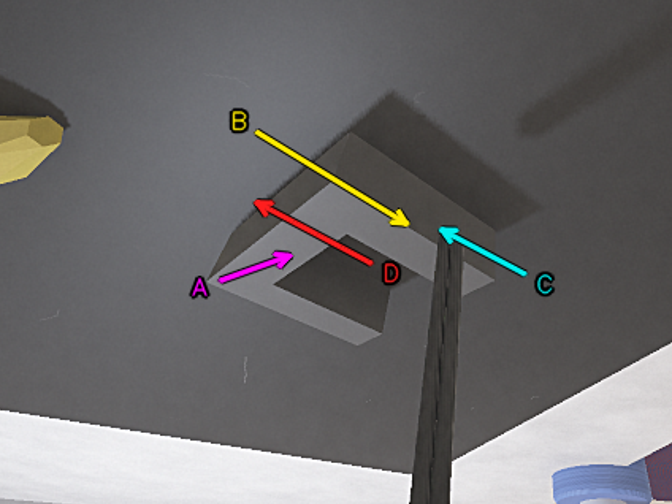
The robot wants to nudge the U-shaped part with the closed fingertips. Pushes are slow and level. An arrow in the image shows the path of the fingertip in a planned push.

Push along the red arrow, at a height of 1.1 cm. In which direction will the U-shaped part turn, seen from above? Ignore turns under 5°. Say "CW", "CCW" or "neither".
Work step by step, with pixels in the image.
The push goes from [370, 263] to [257, 202].
In the image, it goes mostly left.
The center of mass is at [340, 247].
The push's line passes through the center of mass.
Pushing left, through the center of mass, slides it with almost no turn.
Answer: neither
